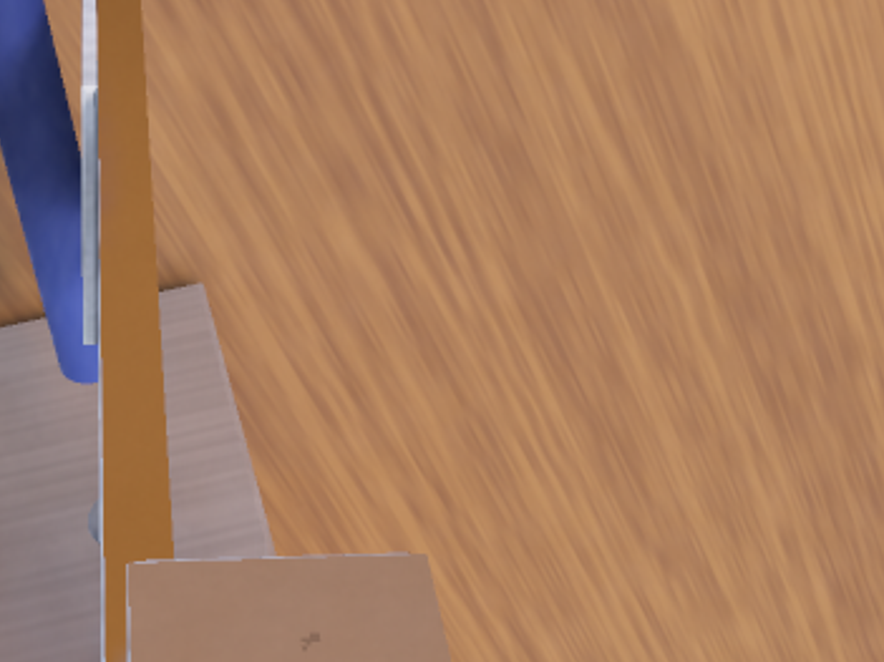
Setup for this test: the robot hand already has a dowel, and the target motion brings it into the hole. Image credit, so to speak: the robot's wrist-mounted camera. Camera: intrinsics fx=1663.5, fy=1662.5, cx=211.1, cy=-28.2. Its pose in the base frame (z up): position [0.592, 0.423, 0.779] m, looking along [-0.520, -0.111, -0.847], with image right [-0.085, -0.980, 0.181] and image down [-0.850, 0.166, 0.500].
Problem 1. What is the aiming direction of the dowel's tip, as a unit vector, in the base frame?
[-1.00, -0.06, 0.02]
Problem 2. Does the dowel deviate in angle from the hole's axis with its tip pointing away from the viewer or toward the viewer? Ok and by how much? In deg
Toward, 1°
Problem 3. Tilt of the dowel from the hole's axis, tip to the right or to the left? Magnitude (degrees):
Right, 1°
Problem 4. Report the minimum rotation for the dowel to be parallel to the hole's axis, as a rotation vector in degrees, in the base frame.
[0, -1, -1]
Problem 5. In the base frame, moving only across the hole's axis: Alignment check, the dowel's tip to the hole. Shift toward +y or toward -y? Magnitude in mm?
0.0 mm
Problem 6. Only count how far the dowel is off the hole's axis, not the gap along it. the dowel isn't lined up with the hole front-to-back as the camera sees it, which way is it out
back, away from the camera
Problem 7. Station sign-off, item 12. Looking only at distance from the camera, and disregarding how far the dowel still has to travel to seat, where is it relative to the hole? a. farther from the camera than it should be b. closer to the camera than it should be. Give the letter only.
a
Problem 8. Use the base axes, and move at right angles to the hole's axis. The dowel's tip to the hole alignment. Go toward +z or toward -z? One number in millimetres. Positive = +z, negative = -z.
2.5
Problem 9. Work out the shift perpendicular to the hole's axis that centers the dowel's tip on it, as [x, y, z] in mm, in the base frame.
[0.0, 0.0, 2.5]
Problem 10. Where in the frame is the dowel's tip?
(94, 362)
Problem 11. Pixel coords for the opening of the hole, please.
(128, 516)
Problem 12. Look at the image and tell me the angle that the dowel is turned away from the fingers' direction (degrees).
89°
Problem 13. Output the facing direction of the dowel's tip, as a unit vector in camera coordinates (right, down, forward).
[0.15, 0.85, 0.51]
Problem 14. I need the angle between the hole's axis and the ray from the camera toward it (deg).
41°
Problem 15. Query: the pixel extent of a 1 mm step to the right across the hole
10.3
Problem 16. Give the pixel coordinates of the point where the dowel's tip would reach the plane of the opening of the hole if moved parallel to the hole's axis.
(125, 496)
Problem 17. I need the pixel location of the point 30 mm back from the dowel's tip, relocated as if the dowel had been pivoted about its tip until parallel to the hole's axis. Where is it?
(36, 104)
